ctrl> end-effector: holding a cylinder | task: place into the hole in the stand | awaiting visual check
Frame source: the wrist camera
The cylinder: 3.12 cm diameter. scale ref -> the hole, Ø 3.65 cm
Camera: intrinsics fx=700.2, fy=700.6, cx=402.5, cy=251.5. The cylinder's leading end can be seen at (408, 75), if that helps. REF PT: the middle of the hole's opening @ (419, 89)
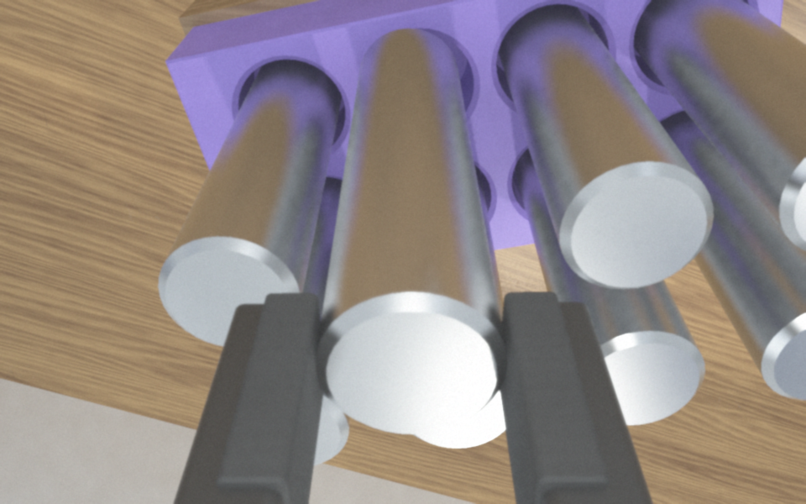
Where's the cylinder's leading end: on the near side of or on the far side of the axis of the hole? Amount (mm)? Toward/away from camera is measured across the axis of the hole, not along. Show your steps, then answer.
Tip at (408, 75), hole at (419, 89)
Gap along the axis ≈ 7.3 mm
Pushed straight in, it lands at (408, 67)
Its miss has a component of 21.6 px to the near side
Scale that way ≈ 2.94 px/mm
Offset = 21.6 / 2.94 = 7.3 mm
Answer: 7.3 mm to the near side
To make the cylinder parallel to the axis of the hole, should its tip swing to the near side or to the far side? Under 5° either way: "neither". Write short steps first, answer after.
If it were straight, the cylinder would be seen about 20° from end-on
It's seen about 21° from end-on
Its back end leans 21 - 20 = 1° to the far side, so its tip points to the near side
Answer: neither
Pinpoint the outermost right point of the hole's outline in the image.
(474, 87)
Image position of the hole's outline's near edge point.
(418, 34)
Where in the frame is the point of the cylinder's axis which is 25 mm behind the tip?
(408, 107)
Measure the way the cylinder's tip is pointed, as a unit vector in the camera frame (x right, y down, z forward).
[0.00, -0.57, 0.82]
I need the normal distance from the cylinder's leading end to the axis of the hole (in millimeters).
8.1
